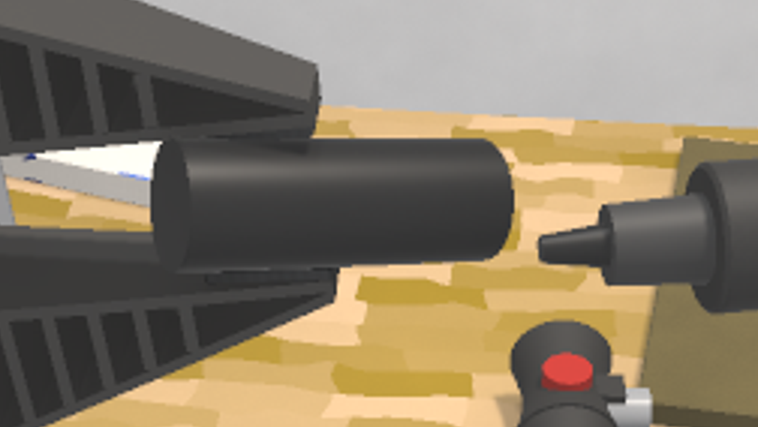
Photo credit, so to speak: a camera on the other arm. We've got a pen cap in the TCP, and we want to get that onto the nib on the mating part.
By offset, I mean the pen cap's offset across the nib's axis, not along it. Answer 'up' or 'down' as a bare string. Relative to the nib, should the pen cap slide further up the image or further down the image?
down
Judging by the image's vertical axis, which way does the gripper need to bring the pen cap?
Down
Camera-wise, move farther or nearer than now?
Nearer
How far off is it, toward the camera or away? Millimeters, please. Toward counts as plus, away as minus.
-10.2 mm
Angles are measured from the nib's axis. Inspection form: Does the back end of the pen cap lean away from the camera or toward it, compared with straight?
The back end leans 21° toward the camera.
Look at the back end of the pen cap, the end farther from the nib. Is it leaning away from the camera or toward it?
Toward it
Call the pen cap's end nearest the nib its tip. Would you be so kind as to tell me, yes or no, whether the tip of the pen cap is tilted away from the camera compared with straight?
Yes
